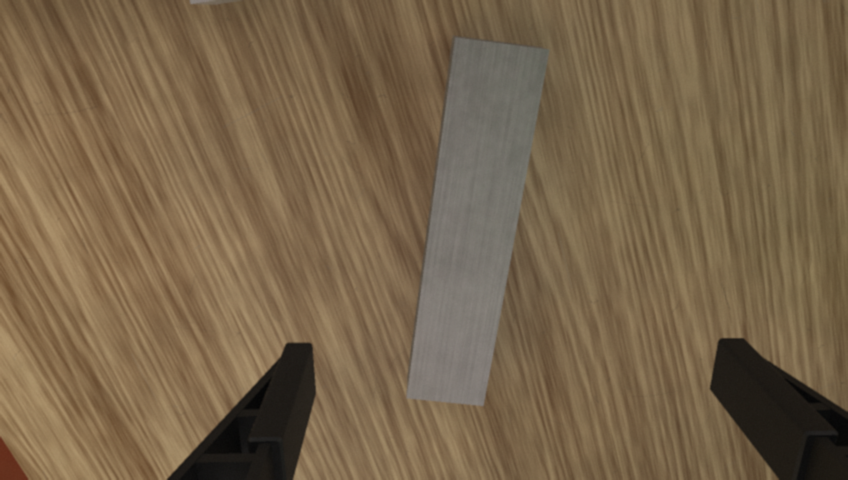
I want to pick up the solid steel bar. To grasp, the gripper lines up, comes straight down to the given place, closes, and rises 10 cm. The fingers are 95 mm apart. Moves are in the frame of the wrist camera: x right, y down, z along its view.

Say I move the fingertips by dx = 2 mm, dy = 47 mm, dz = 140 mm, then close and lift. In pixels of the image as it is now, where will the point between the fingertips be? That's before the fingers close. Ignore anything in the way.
(473, 405)

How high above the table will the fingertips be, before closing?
8 mm

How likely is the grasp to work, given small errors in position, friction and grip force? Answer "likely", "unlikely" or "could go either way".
unlikely
